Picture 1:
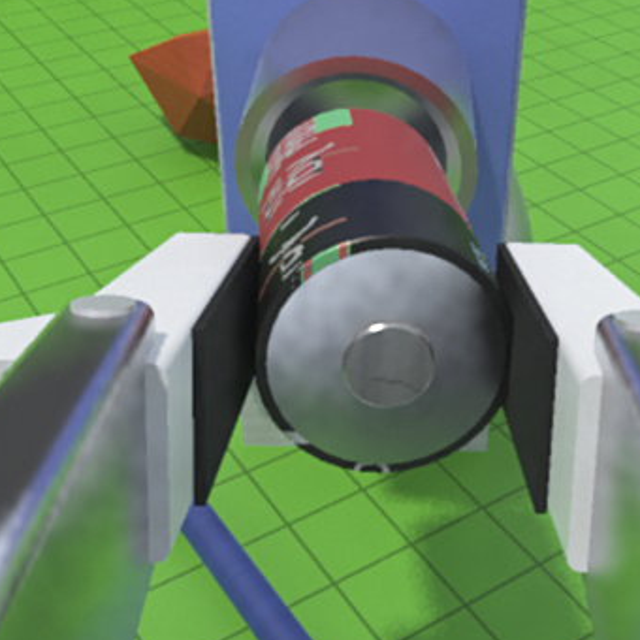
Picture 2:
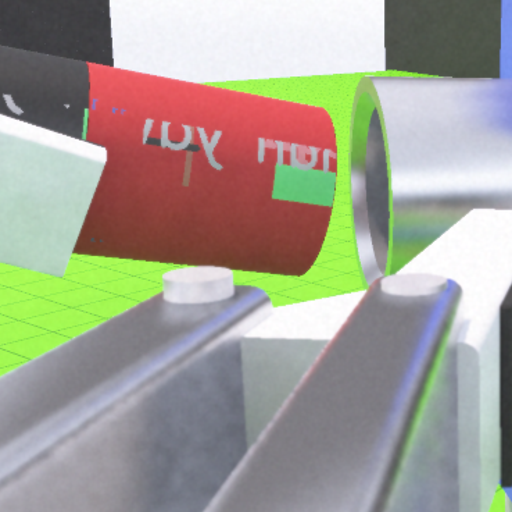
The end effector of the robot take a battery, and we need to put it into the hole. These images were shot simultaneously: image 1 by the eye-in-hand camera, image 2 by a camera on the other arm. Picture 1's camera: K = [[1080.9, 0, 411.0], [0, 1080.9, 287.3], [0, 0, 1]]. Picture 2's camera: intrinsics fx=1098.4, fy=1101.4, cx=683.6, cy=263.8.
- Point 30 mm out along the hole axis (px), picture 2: (155, 198)
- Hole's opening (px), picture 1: (355, 170)
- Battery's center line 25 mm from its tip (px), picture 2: (129, 165)
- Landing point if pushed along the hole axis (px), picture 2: (368, 190)
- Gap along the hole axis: 8.8 mm

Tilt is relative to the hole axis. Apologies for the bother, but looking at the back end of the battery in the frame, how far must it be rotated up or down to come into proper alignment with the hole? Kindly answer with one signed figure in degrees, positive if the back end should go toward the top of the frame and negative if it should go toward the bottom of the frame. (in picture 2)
-10°

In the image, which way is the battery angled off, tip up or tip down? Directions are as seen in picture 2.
Tip down

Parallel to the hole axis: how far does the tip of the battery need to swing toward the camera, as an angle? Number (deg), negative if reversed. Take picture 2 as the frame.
9

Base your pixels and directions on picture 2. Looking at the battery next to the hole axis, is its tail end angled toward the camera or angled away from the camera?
Toward
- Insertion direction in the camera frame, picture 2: [0.90, -0.06, 0.44]
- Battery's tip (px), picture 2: (309, 192)
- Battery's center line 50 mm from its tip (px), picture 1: (387, 361)
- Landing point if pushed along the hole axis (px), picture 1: (355, 169)
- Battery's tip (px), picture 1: (352, 199)
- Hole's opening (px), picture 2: (368, 192)
